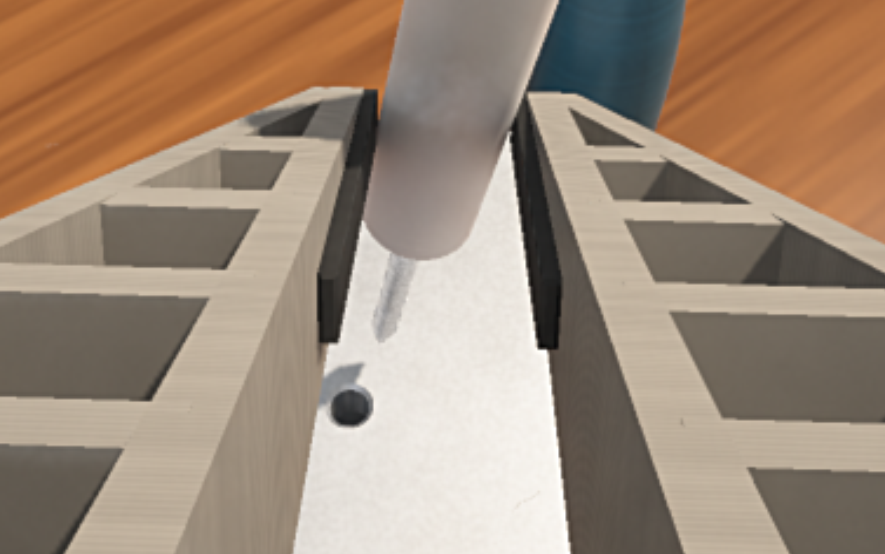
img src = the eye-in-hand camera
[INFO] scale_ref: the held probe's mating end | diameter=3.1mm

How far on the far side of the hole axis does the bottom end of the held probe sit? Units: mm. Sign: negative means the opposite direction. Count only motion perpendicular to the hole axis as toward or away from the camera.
6.2
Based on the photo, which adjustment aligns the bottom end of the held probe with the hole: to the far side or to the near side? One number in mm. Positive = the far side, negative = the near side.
-6.2
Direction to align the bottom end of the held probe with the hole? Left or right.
left
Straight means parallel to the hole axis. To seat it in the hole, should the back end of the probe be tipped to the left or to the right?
left
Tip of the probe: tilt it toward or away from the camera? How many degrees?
Toward, 2°
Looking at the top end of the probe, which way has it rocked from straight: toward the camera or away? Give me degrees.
Toward the camera, 2°
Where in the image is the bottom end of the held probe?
(379, 342)
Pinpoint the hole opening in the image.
(349, 405)
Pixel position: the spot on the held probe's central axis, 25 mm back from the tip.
(409, 239)
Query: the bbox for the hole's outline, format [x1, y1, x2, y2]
[329, 387, 368, 424]
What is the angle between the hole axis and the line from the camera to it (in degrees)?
23
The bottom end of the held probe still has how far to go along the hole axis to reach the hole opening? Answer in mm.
3.5 mm
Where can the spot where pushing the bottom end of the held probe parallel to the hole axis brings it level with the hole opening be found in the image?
(380, 355)
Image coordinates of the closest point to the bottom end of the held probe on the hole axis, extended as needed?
(348, 393)
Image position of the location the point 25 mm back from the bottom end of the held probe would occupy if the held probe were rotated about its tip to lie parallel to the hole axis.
(372, 234)
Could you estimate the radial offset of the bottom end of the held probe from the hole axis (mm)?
7.5
